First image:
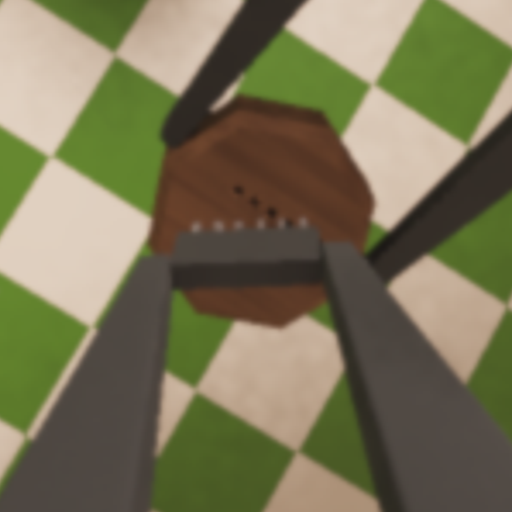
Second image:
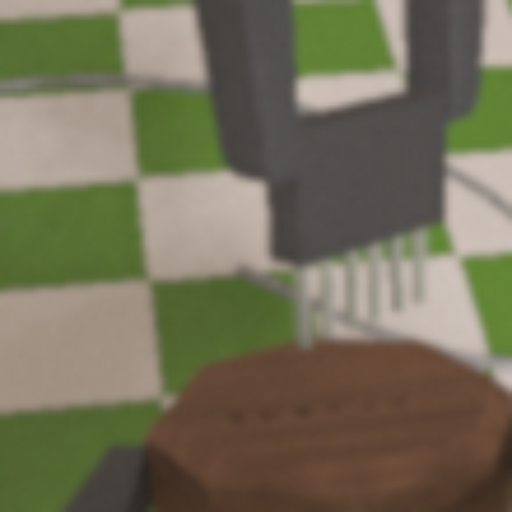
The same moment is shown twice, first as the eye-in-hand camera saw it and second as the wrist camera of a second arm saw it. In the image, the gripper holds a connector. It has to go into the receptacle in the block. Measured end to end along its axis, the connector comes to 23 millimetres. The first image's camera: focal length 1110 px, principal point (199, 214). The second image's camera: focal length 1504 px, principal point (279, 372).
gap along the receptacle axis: 8.6 mm
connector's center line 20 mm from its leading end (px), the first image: (246, 266)
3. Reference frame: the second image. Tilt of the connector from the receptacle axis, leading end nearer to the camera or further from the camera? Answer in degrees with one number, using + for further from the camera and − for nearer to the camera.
-2
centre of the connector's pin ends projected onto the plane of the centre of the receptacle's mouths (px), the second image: (367, 398)
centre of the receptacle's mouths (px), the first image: (279, 218)
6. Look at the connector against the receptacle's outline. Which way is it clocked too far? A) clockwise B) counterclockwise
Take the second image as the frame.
B
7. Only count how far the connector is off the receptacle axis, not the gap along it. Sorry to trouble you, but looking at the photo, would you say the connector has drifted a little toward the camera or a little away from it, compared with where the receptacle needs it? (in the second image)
away
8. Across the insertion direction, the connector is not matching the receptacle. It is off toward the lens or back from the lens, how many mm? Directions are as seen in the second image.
Back from the lens, 1.9 mm.
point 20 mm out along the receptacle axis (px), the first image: (284, 259)
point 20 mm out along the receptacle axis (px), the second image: (307, 228)
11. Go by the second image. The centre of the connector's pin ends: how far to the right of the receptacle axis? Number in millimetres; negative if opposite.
5.3
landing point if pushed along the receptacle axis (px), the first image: (249, 207)
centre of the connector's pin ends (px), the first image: (250, 223)
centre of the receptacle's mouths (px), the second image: (318, 408)
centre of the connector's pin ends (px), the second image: (363, 323)
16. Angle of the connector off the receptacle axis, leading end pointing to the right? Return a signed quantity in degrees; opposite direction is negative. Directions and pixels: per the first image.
2
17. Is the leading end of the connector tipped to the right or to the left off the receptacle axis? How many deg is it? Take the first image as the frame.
right, 2°
